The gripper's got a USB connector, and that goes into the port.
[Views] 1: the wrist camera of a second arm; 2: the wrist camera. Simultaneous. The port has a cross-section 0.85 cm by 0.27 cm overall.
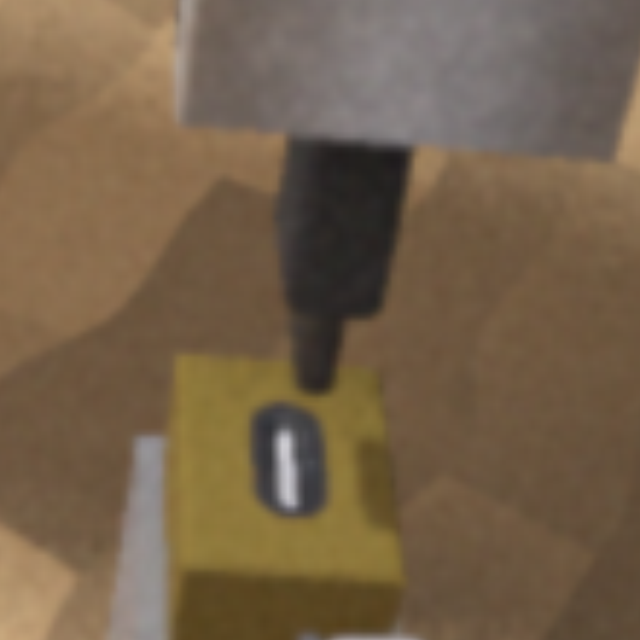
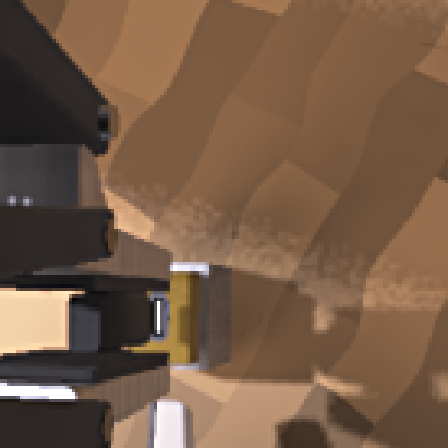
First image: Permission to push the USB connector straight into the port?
Yes. It's lined up and straight, so guide it straight in.
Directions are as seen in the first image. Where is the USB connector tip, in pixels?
(310, 354)
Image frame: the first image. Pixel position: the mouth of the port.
(288, 459)
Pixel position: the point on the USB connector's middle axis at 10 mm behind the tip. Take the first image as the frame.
(334, 226)
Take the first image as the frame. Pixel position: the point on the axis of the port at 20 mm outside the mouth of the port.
(337, 213)
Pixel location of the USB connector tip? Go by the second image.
(146, 318)
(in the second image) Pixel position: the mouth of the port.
(158, 317)
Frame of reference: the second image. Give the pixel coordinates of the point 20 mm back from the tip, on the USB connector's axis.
(117, 320)
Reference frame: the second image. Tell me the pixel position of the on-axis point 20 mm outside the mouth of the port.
(131, 319)
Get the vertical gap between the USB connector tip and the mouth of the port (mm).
9.0
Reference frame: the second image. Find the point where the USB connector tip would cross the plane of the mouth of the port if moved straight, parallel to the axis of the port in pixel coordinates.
(158, 317)
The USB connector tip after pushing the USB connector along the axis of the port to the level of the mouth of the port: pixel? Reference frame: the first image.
(288, 459)
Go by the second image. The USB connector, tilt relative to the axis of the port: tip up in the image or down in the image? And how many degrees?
0 degrees
